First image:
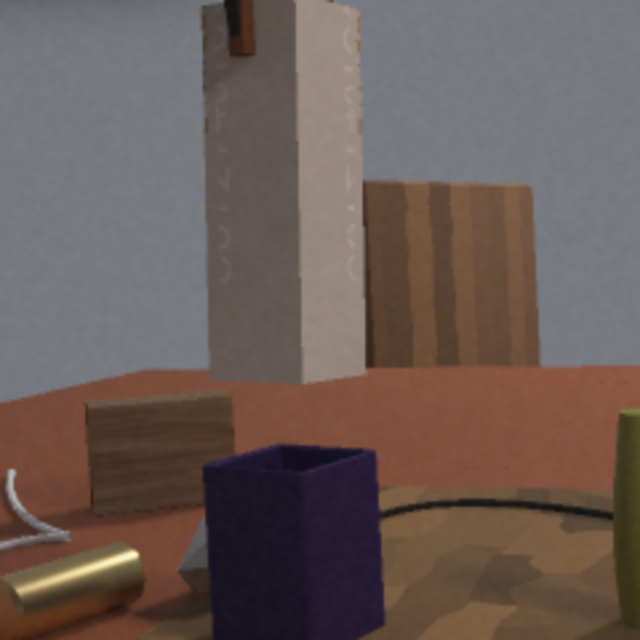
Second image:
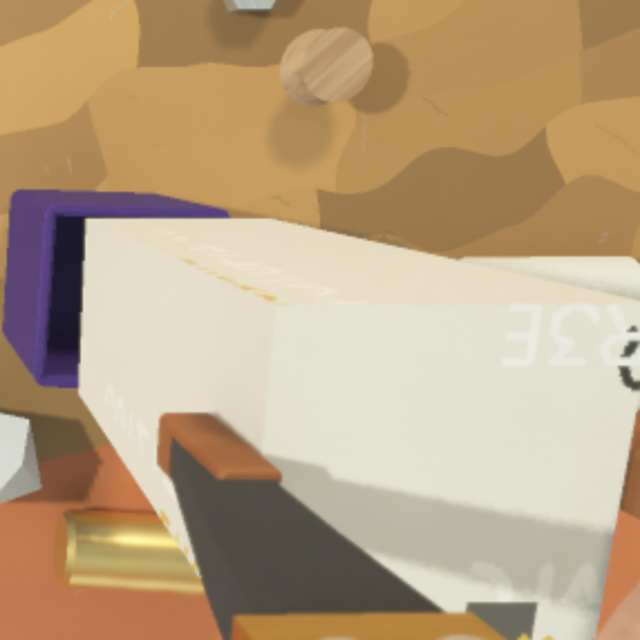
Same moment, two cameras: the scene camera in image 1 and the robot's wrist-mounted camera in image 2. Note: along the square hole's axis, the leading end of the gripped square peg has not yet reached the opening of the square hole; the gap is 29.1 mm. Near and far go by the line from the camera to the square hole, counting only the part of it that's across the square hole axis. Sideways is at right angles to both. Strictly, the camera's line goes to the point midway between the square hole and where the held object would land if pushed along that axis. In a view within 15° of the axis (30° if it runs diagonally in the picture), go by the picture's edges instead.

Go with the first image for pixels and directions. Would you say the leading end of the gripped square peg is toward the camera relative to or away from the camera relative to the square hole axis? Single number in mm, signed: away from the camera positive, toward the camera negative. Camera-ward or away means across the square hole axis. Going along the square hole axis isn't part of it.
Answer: -3.1
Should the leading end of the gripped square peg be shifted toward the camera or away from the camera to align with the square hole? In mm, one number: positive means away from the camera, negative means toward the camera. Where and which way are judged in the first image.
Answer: 3.1
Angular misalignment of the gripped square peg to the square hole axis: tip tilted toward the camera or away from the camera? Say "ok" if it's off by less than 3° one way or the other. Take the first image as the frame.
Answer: ok
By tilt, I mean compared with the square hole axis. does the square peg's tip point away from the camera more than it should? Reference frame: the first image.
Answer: no
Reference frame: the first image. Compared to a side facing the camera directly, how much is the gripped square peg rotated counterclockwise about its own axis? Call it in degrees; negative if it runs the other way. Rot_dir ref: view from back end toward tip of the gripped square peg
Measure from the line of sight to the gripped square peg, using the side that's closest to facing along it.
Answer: -36
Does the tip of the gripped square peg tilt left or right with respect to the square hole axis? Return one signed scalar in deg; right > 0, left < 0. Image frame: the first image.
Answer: -2
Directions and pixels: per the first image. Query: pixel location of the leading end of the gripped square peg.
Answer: (288, 377)
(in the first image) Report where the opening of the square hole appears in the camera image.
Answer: (290, 457)
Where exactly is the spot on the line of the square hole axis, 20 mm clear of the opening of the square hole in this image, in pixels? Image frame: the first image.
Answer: (287, 402)
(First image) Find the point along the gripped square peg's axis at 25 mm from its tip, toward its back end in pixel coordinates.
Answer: (287, 307)
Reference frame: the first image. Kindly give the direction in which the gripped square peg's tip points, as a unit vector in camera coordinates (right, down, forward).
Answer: [0.02, 1.00, 0.02]
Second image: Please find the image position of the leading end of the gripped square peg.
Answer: (171, 307)
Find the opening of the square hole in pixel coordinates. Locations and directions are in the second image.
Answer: (131, 299)
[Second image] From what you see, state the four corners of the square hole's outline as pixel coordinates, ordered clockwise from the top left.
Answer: (57, 215), (219, 220), (202, 379), (45, 376)
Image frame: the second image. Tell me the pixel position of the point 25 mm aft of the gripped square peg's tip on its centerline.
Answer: (199, 325)
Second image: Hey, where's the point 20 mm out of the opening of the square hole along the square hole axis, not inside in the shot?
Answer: (151, 312)
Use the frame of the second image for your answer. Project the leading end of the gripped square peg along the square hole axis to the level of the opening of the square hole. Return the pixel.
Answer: (139, 289)
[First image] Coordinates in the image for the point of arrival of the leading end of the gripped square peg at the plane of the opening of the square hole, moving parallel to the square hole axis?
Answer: (293, 458)
